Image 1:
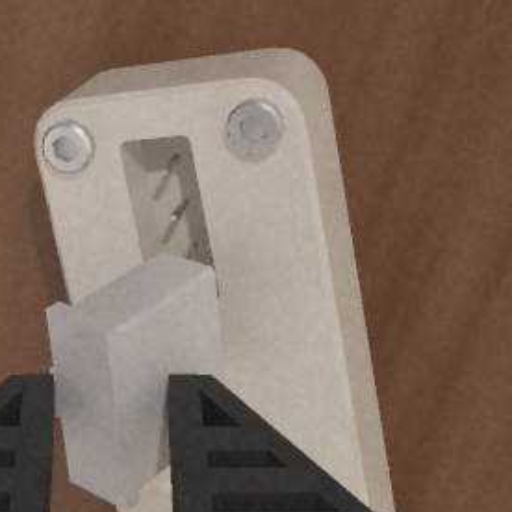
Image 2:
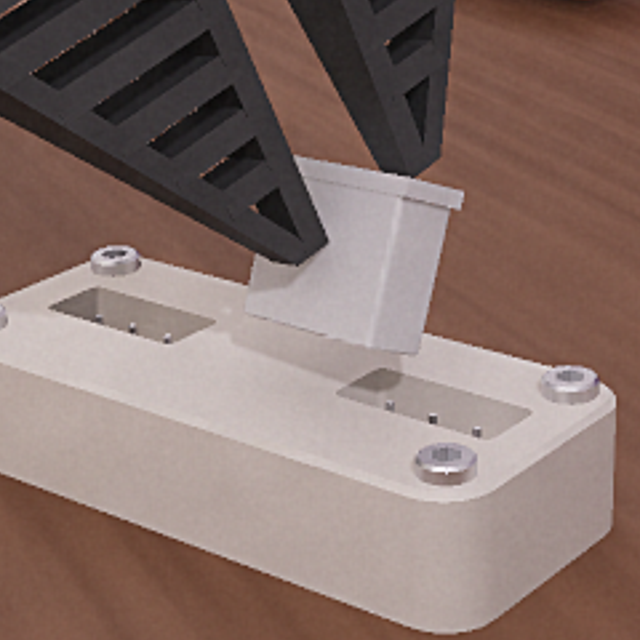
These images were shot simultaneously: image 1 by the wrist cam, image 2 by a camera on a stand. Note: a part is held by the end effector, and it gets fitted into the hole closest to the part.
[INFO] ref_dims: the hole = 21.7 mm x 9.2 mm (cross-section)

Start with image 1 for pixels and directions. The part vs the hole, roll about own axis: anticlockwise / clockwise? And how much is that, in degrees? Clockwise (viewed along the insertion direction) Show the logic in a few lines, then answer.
Across its leading end, its midline runs from (187, 257) to (201, 410)
Matched to the hole, that would run from (178, 255) to (210, 413)
So it's rolled about 8° clockwise
Answer: clockwise, 8 degrees
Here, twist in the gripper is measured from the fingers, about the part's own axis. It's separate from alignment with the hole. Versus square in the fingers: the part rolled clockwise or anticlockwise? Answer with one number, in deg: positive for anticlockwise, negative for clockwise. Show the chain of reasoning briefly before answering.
Across its leading end, its midline runs from (187, 257) to (201, 410)
Square in the fingers, that would run from (197, 261) to (191, 405)
So it's rolled about 8° anticlockwise
Answer: 8
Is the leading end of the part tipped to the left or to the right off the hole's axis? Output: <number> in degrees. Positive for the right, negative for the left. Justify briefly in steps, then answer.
Leading end at (194, 336)
10 mm back along its center line: (139, 374)
If it were straight, that would be at (170, 377)
The difference has a component of 34.1 px to the left
At about 8.6 px/mm, that's 34.1 / 8.6 = 4.0 mm
Its tail end leans asin(4.0 / 10) = 24° that way, so its leading end points to the right
Answer: 24
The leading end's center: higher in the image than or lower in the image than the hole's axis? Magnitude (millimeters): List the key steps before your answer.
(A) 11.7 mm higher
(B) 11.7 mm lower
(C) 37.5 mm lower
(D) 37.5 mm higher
Leading end at (194, 336), hole at (169, 222)
Gap along the axis ≈ 6.1 mm
Pushed straight in, it lands at (207, 314)
Its miss has a component of 86.1 px toward the bottom of the picture
Scale that way ≈ 7.37 px/mm
Offset = 86.1 / 7.37 = 11.7 mm
Answer: B
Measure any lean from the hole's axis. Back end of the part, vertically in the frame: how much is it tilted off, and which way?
6°, down
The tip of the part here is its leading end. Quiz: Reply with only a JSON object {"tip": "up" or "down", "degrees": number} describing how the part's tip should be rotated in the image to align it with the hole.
{"tip": "down", "degrees": 6}
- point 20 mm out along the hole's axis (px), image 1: (115, 290)
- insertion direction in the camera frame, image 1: [0.34, -0.30, 0.89]
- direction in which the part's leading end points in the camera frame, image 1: [0.68, -0.33, 0.66]
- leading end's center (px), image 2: (328, 334)
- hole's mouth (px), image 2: (432, 402)
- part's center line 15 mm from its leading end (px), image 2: (357, 203)
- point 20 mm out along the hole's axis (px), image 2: (430, 231)
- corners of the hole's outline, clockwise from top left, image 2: (331, 394), (380, 366), (536, 411), (489, 441)
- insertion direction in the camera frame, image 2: [0.03, 0.88, 0.47]
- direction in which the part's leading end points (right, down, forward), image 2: [-0.22, 0.97, 0.14]
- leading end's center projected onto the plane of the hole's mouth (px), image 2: (330, 384)
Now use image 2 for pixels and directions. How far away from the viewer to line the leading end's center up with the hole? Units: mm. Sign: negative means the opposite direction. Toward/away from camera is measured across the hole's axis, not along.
-5.7
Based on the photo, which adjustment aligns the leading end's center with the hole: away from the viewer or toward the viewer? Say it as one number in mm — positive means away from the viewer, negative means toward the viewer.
-5.7
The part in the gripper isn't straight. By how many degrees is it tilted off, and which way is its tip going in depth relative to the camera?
20°, tip toward the camera
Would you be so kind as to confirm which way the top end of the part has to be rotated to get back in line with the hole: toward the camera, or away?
Toward
